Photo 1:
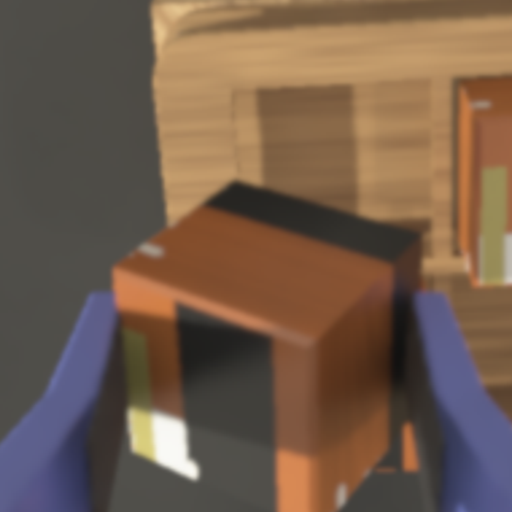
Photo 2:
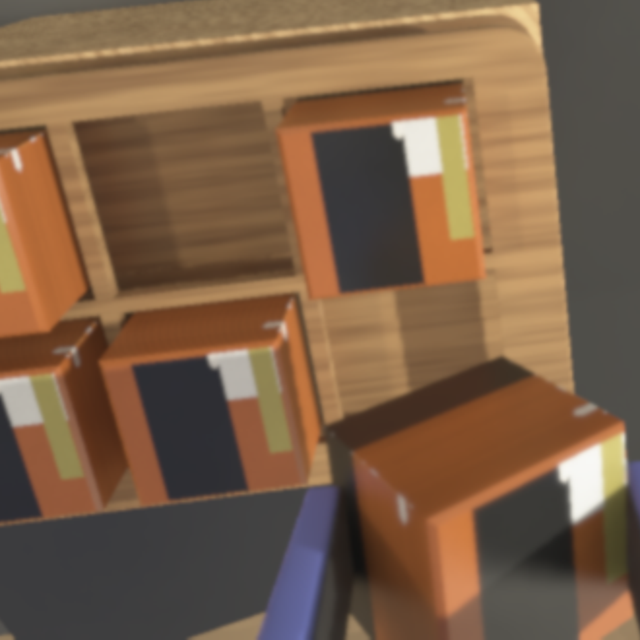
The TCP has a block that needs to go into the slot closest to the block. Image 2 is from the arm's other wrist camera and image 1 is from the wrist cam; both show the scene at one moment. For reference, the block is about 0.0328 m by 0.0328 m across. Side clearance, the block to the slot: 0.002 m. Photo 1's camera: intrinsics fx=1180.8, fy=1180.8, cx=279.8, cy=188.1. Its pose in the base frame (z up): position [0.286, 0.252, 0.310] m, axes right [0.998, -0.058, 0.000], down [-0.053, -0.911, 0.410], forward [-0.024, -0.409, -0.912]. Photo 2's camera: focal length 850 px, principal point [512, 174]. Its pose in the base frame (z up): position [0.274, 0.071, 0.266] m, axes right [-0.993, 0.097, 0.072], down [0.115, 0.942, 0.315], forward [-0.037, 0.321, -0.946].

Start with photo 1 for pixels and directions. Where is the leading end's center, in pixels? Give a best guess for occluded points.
[328, 293]
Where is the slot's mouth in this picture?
[335, 176]
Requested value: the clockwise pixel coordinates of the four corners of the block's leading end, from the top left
[243, 182], [420, 234], [414, 403], [250, 342]
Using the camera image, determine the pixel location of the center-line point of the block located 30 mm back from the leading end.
[217, 398]
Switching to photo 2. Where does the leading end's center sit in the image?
[425, 476]
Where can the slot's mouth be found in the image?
[417, 357]
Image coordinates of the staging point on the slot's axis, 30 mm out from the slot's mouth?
[411, 444]
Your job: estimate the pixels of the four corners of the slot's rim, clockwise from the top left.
[315, 289], [494, 267], [512, 419], [344, 441]
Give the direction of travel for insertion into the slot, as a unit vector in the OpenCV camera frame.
[-0.07, -0.32, 0.95]
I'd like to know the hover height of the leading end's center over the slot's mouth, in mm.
41.3 mm
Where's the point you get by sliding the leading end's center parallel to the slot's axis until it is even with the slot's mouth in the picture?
[430, 348]
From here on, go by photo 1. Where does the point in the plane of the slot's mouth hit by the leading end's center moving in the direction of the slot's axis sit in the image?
[320, 185]
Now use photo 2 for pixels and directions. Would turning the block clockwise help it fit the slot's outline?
No.
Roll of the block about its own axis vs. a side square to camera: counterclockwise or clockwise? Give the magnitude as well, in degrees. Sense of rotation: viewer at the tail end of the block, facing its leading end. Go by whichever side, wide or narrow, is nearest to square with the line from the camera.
clockwise, 35.7°
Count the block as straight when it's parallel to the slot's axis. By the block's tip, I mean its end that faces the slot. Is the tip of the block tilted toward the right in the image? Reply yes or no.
no
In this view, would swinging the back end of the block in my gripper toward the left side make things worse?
No
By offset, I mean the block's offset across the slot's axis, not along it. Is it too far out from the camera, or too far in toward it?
Too far in toward the camera, 2.1 mm.
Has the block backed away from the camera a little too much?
No
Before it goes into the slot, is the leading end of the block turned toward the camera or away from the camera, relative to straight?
away
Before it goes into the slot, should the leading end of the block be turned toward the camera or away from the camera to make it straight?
toward
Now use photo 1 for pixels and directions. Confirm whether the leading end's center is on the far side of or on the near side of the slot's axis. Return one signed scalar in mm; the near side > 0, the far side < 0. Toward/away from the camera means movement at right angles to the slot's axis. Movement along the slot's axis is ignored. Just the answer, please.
-1.5
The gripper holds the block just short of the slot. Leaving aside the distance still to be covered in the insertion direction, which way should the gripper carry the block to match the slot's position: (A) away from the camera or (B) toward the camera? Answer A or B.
B
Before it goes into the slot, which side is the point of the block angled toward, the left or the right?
It's angled toward the right.
